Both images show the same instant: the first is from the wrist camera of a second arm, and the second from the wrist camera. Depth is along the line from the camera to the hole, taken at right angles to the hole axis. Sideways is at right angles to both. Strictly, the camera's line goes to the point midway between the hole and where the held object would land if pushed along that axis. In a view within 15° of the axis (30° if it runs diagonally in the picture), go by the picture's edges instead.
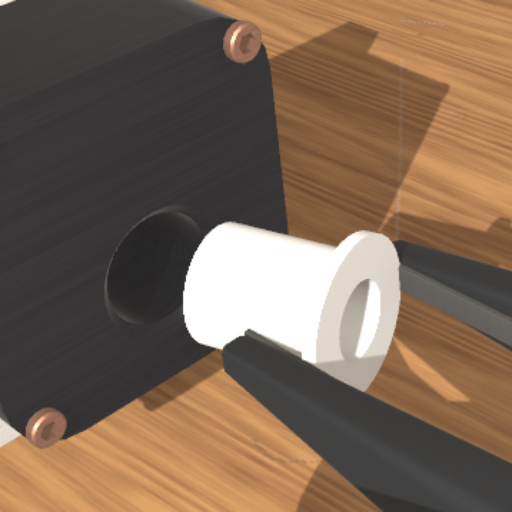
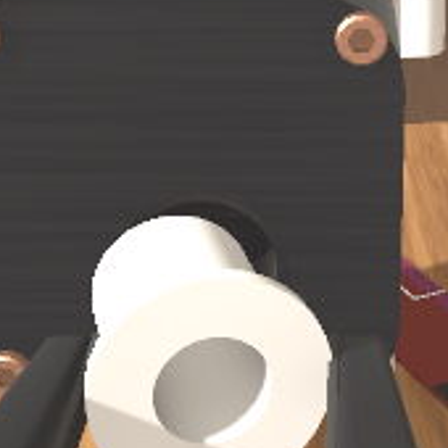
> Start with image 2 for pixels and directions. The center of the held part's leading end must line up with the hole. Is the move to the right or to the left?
Right
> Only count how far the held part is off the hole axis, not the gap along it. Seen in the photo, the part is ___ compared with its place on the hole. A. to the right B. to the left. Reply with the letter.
B
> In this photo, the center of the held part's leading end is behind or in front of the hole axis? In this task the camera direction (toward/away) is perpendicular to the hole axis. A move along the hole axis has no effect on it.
In front
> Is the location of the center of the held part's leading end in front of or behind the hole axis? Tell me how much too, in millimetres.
In front, 6.0 mm
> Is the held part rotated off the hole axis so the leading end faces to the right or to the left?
Left
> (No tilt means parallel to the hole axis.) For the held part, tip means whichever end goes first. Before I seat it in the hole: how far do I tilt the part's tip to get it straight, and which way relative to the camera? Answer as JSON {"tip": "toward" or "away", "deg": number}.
{"tip": "toward", "deg": 5}
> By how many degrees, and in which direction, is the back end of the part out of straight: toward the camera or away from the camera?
5°, toward the camera
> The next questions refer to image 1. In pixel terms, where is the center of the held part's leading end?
(220, 283)
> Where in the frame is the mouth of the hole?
(164, 272)
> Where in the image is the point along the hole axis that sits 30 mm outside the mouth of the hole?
(292, 350)
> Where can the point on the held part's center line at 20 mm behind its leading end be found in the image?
(337, 314)
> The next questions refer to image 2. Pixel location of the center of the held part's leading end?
(172, 289)
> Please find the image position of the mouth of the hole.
(202, 274)
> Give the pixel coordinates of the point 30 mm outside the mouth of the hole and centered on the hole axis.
(174, 400)
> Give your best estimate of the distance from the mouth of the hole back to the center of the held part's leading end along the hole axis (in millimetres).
16.7 mm
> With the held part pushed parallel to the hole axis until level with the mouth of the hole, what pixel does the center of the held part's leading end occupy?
(188, 228)
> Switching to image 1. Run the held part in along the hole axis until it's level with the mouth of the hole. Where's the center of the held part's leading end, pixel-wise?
(150, 242)
